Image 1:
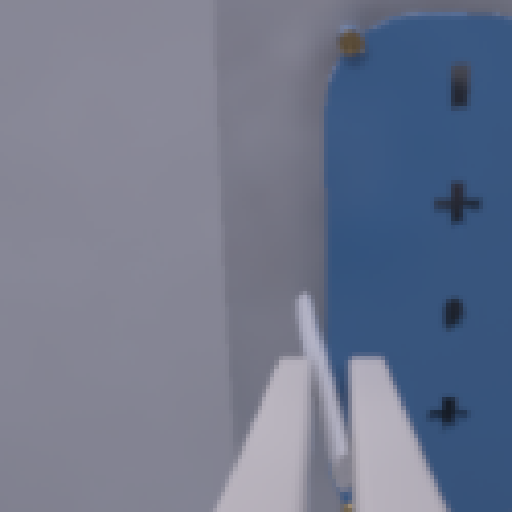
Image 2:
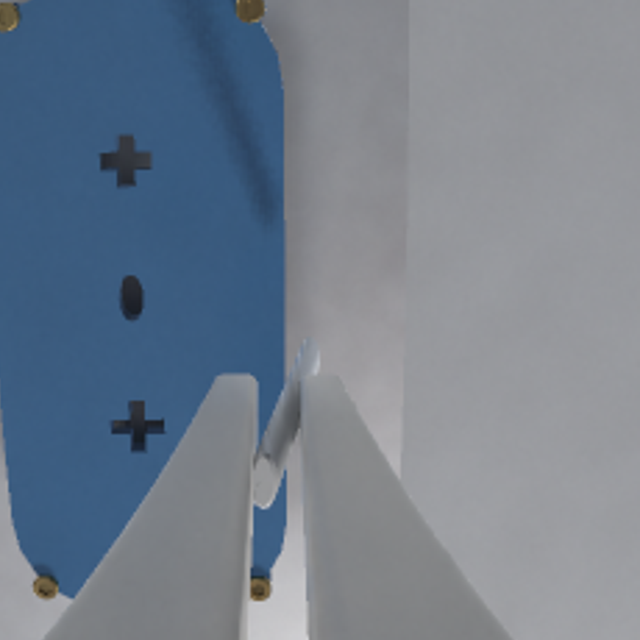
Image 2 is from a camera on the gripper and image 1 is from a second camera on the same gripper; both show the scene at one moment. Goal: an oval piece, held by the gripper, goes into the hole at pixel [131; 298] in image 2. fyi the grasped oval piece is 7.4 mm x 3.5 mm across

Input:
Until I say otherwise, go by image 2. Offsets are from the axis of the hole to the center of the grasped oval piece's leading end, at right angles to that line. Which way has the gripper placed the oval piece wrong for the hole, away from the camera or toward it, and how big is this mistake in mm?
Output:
Away from the camera, 0.9 mm.
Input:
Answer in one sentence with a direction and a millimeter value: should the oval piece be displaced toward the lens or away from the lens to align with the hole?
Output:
It should be displaced 0.9 mm toward the lens.
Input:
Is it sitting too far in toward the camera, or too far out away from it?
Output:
Too far out away from it
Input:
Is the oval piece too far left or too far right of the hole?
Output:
right
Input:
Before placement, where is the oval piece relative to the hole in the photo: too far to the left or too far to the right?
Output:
It's too far to the right.
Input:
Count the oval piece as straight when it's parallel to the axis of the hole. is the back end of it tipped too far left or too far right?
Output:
left
